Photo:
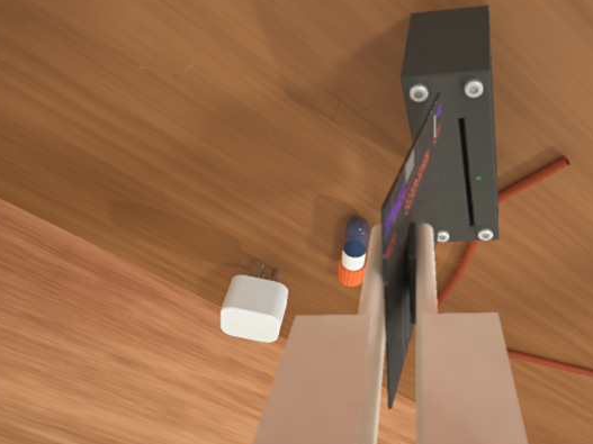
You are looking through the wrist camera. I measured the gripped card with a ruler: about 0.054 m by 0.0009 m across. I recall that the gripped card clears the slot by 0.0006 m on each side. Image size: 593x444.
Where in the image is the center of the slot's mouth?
(466, 178)
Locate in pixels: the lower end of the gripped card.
(438, 169)
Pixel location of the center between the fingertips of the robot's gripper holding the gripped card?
(403, 254)
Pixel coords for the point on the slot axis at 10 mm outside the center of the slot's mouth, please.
(466, 196)
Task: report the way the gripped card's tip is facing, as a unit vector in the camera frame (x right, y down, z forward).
[0.17, -0.48, 0.86]
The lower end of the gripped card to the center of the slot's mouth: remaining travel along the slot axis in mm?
14 mm
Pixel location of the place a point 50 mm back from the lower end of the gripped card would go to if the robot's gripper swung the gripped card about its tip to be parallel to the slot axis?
(429, 284)
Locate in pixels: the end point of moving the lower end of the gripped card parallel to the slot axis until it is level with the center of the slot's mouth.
(440, 143)
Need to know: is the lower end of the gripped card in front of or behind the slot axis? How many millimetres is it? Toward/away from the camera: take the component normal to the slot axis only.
In front, 16 mm
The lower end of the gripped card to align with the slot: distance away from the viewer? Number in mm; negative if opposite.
16
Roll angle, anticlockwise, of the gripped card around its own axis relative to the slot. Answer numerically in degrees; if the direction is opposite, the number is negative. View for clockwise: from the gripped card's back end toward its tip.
-6
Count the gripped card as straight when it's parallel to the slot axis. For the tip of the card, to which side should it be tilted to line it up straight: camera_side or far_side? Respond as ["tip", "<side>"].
["tip", "camera_side"]
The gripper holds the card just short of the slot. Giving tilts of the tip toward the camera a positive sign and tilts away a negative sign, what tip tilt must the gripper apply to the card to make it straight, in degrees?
+19°
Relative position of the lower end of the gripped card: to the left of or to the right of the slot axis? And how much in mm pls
Left, 11 mm
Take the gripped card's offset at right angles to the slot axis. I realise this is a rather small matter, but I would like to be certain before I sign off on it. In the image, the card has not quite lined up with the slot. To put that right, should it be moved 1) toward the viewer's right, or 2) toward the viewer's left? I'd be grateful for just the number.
1
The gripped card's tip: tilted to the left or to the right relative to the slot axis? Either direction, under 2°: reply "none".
Right
